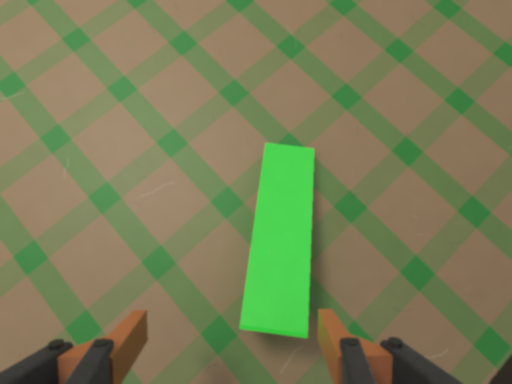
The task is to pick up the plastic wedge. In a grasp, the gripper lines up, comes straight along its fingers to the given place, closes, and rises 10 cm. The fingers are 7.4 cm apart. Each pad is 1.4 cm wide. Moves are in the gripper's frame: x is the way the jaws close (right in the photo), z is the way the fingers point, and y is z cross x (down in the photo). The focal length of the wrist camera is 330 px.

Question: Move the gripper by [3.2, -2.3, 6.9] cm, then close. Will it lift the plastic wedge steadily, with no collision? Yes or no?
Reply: Yes
